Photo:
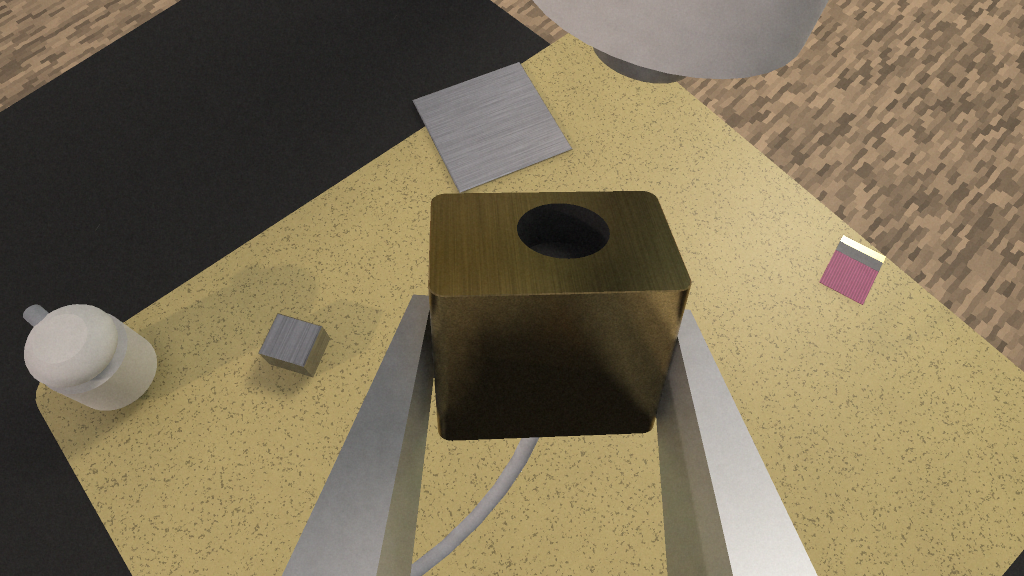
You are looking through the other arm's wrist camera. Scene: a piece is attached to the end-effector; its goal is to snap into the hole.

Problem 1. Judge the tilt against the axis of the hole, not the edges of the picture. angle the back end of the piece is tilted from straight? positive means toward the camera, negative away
+9°
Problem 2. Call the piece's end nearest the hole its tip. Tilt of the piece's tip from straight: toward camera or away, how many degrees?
Away, 9°
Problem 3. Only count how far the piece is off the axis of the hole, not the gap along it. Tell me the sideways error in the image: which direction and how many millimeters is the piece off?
Right, 8.6 mm
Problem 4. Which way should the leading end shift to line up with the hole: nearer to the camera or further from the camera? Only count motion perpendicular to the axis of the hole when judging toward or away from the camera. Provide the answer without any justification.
further
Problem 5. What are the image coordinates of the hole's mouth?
[563, 229]
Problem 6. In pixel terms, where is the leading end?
[643, 51]
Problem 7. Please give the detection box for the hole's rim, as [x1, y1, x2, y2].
[517, 203, 609, 258]
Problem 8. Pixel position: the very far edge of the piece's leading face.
[646, 24]
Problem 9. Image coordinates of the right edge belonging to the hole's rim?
[609, 235]
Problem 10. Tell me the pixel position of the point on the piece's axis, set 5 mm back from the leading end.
[654, 17]
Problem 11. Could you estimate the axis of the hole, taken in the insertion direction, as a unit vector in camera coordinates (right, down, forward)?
[-0.03, 0.75, 0.66]
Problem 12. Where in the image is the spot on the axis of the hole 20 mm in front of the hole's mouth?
[573, 124]
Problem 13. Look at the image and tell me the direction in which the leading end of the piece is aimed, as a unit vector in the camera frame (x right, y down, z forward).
[-0.15, 0.61, 0.78]
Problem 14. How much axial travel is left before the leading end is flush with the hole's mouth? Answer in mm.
33.4 mm
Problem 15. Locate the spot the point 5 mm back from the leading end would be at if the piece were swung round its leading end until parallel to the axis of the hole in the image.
[649, 14]
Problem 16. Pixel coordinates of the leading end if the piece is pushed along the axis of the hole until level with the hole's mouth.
[612, 245]
